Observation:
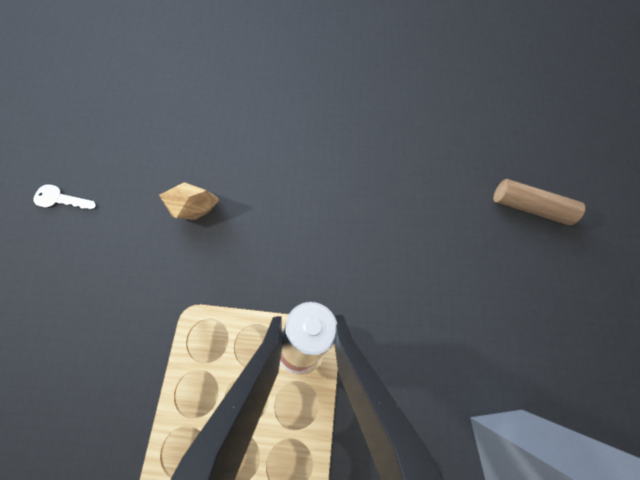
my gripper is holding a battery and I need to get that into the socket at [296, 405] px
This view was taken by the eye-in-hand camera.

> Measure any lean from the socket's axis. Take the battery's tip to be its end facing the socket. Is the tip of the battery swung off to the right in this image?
No.
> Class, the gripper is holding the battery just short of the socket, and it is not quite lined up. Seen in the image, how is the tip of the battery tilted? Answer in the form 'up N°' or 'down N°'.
down 17°
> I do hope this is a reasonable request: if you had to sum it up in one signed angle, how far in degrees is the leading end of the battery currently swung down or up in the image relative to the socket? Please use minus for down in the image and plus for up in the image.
-17°
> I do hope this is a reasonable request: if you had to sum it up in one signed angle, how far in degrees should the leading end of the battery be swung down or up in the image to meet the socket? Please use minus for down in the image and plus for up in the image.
+17°
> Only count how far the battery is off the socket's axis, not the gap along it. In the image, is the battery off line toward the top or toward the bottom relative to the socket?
Toward the top
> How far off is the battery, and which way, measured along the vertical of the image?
34 mm toward the top
